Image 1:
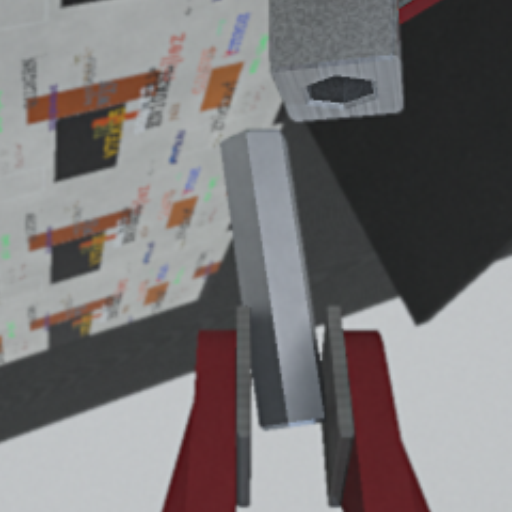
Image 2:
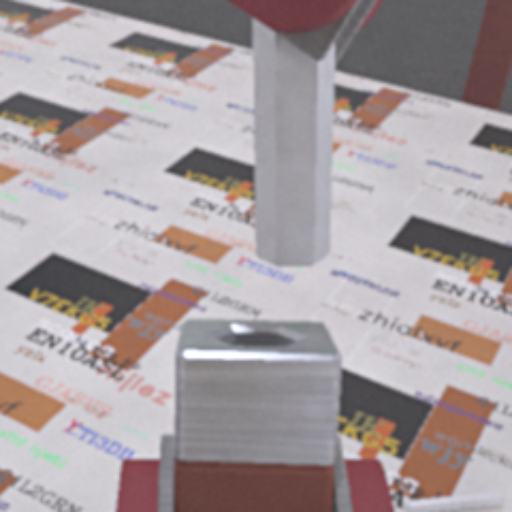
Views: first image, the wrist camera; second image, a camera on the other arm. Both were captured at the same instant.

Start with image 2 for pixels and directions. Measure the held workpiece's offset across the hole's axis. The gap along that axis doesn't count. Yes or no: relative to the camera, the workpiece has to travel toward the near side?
Yes

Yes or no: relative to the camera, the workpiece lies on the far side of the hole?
Yes

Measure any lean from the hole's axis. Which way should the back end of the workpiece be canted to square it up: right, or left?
It should be canted right.

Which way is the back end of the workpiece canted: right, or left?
It's canted left.

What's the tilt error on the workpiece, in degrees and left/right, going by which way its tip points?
3° right

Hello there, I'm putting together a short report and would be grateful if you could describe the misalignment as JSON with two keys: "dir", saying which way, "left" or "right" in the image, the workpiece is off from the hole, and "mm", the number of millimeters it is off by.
{"dir": "right", "mm": 3}

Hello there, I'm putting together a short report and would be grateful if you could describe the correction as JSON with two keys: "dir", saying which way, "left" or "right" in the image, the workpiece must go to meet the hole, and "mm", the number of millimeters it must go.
{"dir": "left", "mm": 3}

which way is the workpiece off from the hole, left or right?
right

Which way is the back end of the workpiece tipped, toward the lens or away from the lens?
Toward the lens

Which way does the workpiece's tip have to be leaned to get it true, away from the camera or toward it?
Toward

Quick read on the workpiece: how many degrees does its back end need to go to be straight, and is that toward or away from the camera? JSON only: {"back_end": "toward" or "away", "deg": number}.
{"back_end": "away", "deg": 7}
